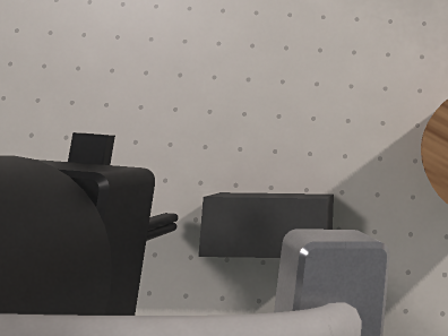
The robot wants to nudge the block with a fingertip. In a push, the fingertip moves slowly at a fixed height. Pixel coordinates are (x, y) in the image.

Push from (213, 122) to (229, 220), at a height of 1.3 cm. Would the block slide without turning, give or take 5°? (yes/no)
no
